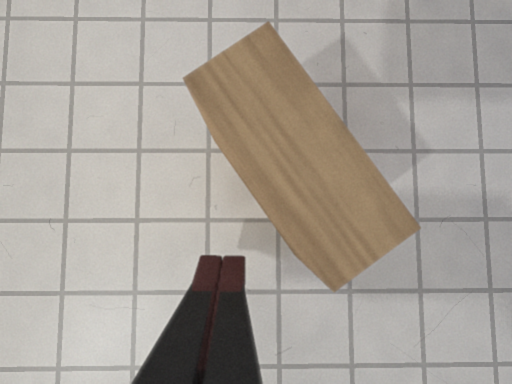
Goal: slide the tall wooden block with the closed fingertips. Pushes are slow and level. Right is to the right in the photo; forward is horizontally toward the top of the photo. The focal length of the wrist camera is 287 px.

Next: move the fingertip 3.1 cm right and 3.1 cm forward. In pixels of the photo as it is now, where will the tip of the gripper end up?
(307, 184)

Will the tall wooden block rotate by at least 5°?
Yes

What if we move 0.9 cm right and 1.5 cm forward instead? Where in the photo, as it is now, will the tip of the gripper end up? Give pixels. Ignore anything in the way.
(247, 227)

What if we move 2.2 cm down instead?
(228, 259)
